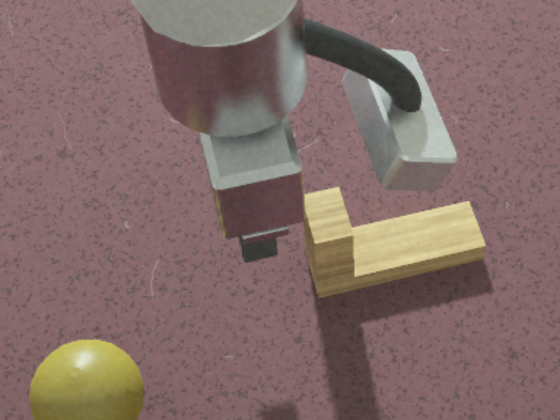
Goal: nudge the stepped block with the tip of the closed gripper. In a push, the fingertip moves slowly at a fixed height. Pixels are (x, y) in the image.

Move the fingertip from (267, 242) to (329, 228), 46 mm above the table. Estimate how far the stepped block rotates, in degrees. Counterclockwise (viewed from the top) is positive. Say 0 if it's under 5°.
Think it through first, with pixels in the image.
In the image, it goes mostly right.
The center of mass is at (369, 244). Projected to the push's height, it's at (369, 219).
The push's line passes through the center of mass.
Pushing right, through the center of mass, slides it with almost no turn.
Answer: 0
